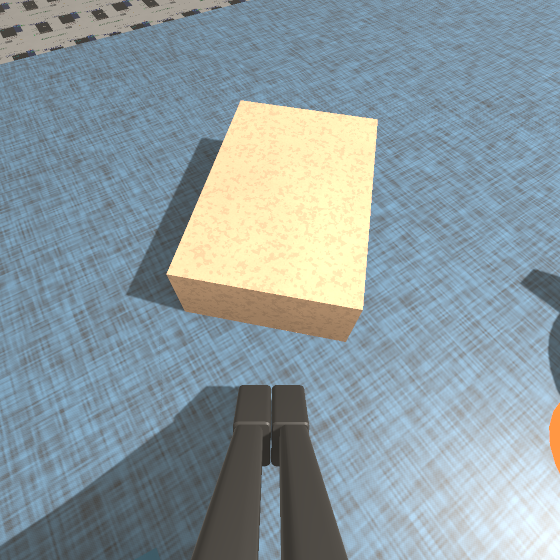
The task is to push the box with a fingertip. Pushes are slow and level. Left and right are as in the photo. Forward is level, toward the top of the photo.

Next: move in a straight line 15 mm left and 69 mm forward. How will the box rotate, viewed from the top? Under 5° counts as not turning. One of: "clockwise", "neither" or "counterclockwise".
clockwise
